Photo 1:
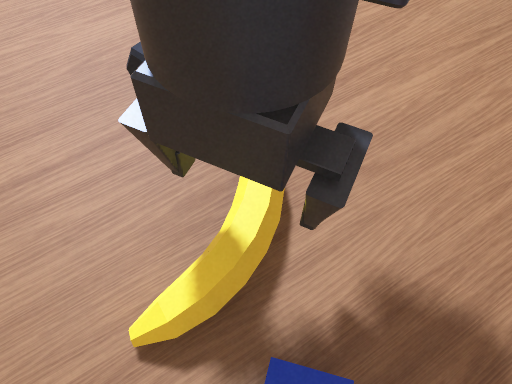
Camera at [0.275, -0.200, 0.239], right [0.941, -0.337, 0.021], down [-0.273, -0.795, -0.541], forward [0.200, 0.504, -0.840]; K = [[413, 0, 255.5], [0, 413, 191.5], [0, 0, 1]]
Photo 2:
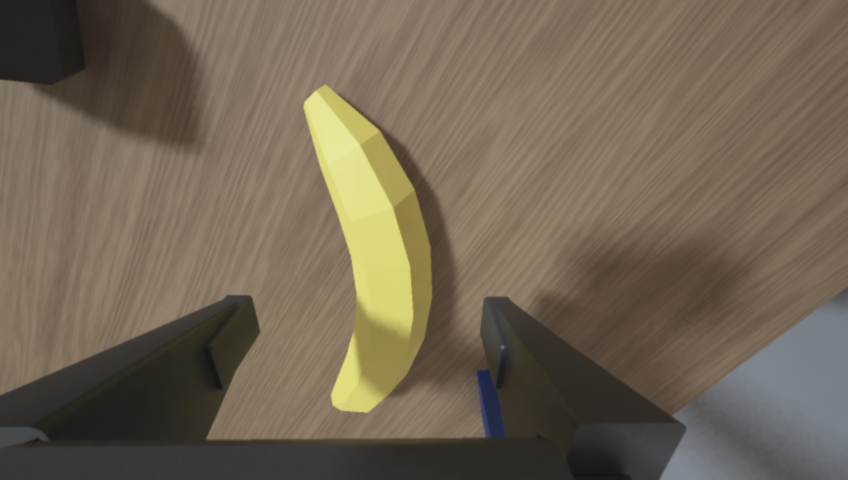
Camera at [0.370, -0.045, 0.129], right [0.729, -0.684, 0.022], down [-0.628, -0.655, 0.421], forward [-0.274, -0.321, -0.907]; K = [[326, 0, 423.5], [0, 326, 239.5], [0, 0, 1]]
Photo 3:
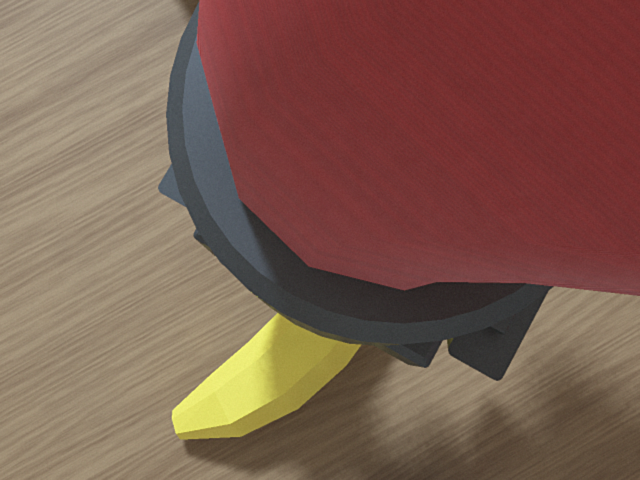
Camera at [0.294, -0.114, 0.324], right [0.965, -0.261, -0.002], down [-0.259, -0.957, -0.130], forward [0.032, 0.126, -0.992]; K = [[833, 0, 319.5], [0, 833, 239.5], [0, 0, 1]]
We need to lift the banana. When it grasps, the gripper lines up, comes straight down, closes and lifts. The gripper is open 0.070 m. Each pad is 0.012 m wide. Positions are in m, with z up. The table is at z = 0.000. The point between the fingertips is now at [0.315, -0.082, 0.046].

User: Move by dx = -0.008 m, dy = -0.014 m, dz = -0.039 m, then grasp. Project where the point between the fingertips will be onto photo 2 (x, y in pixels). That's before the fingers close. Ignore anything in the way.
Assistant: [392, 287]

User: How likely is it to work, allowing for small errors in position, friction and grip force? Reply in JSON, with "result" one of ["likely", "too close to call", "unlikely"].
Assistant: {"result": "likely"}

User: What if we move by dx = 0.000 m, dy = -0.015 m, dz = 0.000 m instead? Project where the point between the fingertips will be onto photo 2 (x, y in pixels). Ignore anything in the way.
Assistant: [403, 340]

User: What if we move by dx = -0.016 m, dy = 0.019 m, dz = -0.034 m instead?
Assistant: [319, 257]

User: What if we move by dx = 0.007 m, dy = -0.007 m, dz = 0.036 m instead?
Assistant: [393, 419]
